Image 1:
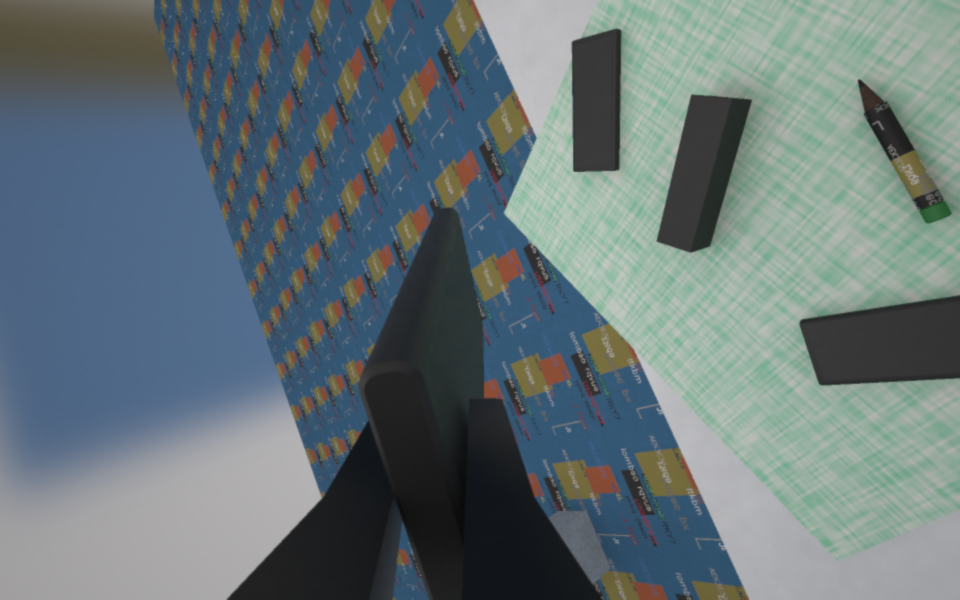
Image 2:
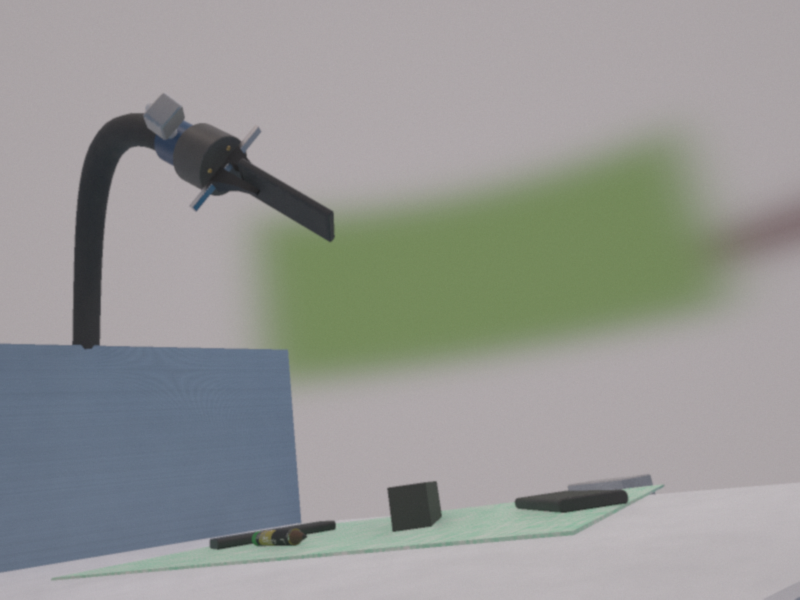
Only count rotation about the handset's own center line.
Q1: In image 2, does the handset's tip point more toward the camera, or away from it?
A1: Toward
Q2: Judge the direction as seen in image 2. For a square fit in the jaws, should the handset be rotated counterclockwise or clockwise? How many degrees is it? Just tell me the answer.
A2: 12.1 deg counterclockwise
